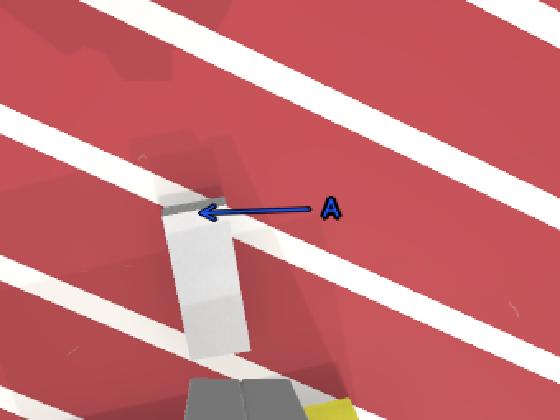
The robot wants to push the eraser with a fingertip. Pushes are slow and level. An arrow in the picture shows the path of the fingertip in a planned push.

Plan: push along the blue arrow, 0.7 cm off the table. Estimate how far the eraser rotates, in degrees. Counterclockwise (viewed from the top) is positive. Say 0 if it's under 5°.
30
